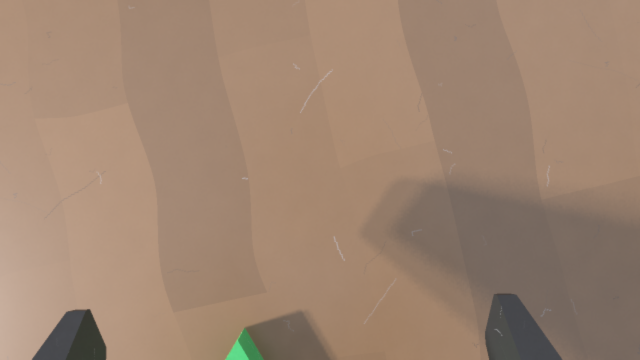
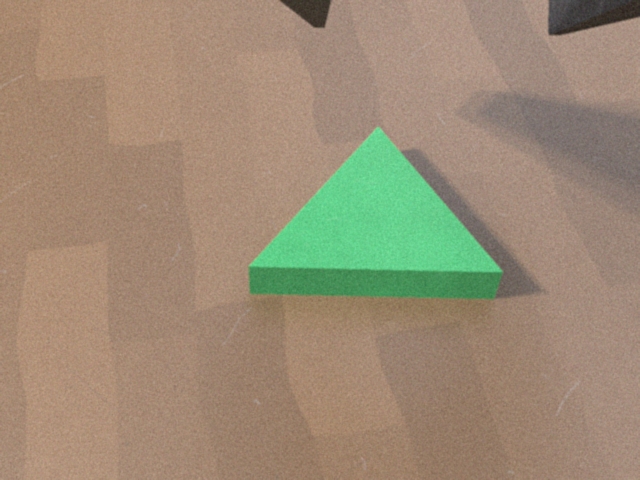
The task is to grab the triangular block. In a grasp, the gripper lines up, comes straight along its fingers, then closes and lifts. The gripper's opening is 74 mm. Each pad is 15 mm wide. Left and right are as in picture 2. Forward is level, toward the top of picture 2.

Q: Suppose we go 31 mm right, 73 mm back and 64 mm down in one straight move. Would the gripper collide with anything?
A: Yes
